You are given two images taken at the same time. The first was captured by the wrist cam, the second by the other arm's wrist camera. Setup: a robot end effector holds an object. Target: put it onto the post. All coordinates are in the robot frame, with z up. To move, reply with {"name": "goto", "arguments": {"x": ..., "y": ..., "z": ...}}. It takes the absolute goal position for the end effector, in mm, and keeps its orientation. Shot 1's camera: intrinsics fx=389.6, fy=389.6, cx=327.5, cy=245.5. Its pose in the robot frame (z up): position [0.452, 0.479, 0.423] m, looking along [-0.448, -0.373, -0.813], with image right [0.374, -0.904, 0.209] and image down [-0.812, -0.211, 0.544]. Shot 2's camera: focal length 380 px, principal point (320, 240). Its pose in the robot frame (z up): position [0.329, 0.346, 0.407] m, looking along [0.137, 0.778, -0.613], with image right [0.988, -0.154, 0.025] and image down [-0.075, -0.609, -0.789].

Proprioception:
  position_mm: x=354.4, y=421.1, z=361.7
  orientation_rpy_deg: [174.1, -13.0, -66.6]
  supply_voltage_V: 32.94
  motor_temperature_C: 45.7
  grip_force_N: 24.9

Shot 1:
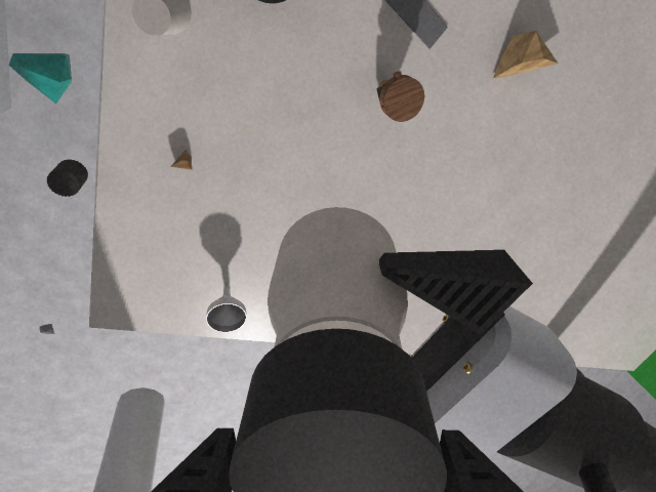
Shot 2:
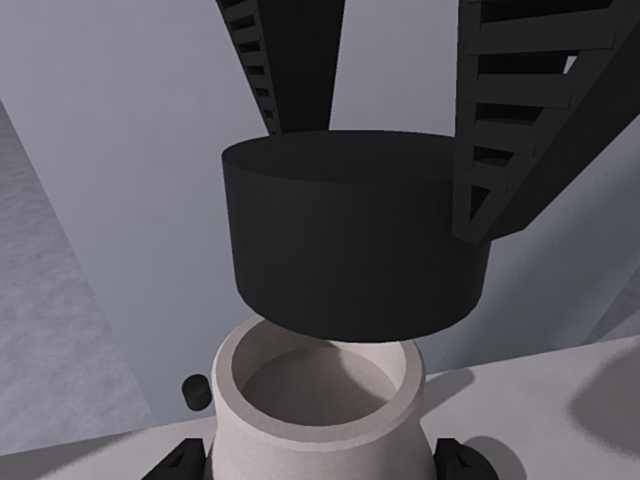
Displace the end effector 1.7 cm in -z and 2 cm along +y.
{"name": "goto", "arguments": {"x": 354.4, "y": 441.1, "z": 344.7}}
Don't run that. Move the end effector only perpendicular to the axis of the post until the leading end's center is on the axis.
{"name": "goto", "arguments": {"x": 344.0, "y": 416.6, "z": 362.9}}
